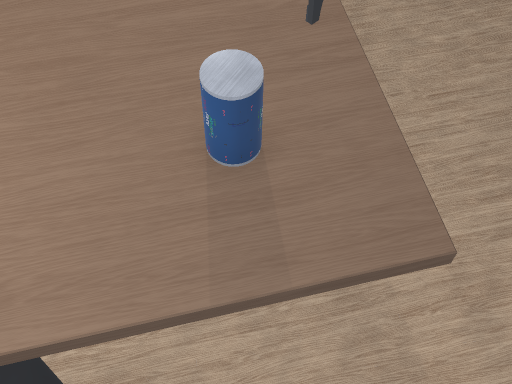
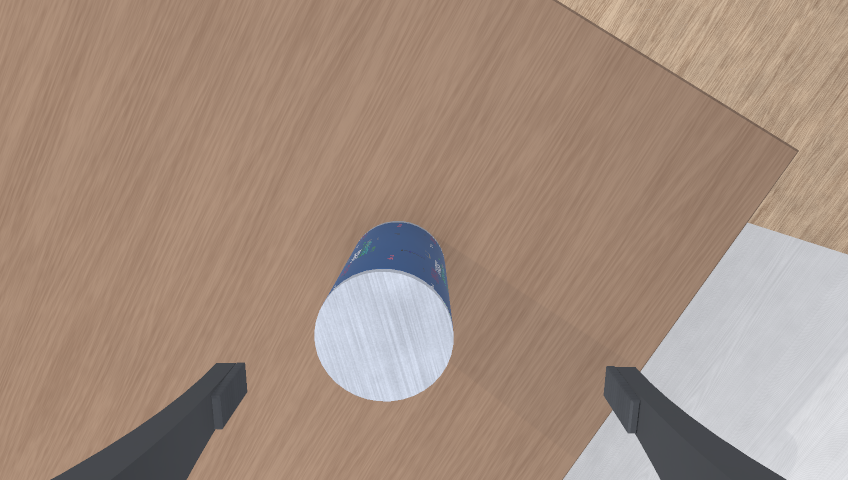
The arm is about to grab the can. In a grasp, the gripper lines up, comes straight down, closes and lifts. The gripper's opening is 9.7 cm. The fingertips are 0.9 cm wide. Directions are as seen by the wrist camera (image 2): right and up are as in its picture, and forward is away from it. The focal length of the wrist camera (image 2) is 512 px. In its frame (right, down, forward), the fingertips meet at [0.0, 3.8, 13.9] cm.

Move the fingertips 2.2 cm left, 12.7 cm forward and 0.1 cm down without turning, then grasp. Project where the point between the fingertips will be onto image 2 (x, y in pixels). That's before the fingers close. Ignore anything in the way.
[381, 315]

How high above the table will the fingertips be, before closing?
9.7 cm

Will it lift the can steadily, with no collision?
Yes.

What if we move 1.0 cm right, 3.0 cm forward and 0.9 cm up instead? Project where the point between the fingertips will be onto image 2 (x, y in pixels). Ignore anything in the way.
[456, 327]

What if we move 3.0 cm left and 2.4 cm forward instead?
[330, 357]

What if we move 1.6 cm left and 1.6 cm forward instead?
[372, 364]
